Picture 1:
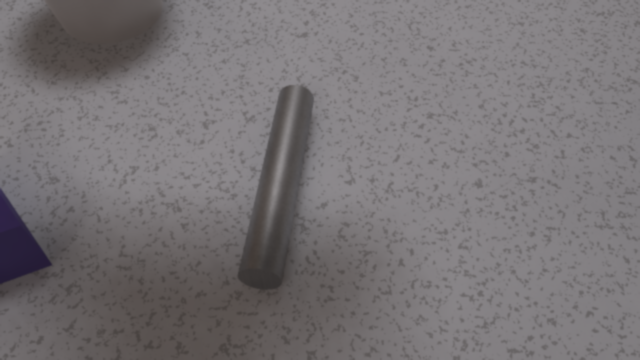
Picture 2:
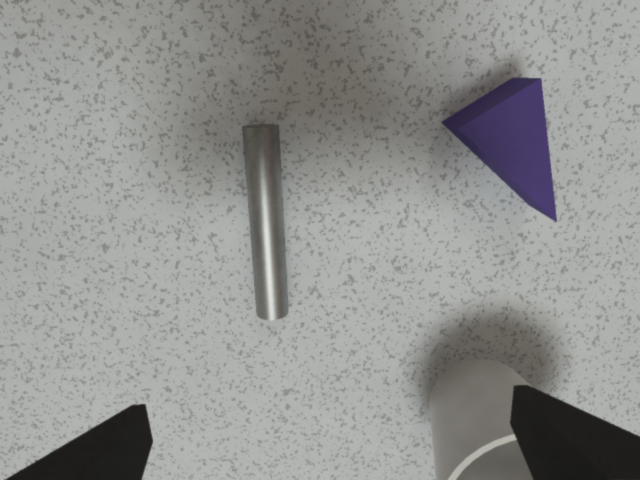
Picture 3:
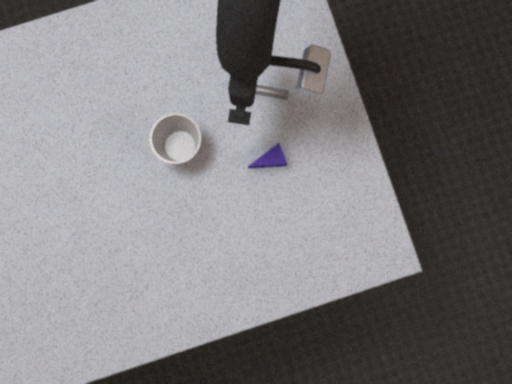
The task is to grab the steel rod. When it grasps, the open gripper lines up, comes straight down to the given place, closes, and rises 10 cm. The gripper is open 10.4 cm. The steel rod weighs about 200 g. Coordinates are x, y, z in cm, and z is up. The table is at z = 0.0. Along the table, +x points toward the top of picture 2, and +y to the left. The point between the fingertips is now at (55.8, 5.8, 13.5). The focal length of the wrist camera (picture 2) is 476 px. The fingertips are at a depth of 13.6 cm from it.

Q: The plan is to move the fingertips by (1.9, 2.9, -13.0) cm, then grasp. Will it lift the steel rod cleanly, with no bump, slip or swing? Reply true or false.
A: true

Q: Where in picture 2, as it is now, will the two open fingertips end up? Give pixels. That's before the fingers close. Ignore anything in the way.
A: (169, 225) and (364, 215)

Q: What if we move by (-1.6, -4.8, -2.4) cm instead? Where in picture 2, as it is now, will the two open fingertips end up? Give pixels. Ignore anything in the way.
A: (315, 412) and (616, 397)

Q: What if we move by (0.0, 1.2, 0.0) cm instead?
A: (108, 423) and (471, 405)
